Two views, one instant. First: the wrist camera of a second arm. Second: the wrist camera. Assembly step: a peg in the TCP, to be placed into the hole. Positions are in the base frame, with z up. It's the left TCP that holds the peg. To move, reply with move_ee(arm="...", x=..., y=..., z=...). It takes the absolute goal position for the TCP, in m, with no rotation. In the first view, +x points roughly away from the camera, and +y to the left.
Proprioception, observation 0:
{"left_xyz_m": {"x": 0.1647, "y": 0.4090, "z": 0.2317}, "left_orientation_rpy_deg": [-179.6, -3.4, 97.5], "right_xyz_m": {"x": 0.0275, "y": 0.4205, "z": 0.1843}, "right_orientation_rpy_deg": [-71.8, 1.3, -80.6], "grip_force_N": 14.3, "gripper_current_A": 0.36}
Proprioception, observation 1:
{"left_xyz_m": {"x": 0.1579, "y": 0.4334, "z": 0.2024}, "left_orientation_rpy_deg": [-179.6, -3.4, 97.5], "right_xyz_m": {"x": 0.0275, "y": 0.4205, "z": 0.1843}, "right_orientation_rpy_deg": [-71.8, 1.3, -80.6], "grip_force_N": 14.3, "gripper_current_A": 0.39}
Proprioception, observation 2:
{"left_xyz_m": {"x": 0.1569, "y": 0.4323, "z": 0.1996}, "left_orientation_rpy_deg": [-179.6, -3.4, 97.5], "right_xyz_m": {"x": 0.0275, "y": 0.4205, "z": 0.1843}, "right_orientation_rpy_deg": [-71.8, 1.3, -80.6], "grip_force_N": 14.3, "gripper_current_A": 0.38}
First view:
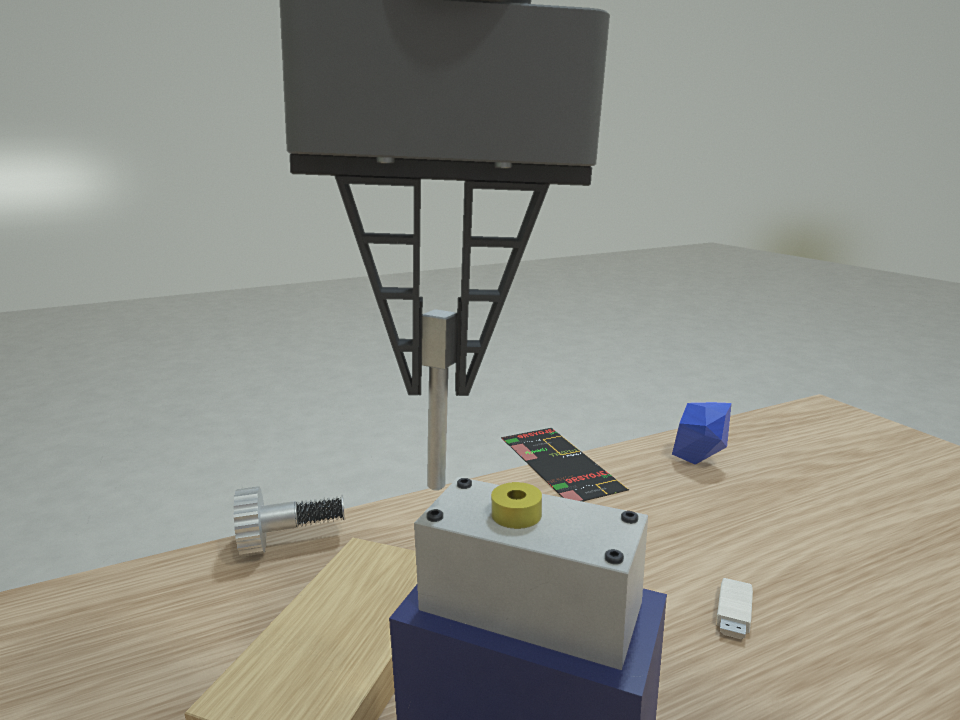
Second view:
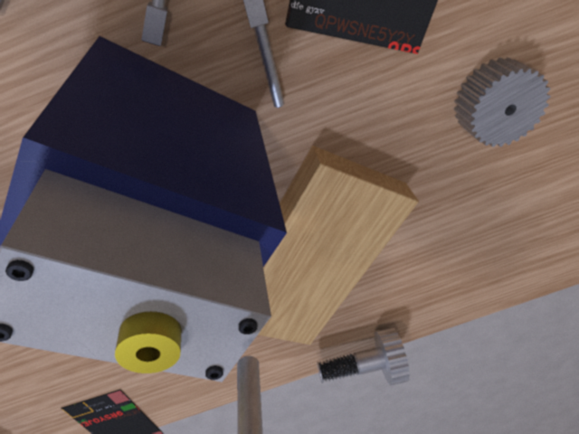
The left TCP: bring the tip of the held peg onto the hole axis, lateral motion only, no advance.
move_ee(arm="left", x=0.1530, y=0.4035, z=0.1996)
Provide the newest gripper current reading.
0.38 A
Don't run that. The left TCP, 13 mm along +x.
move_ee(arm="left", x=0.1699, y=0.4323, z=0.1996)
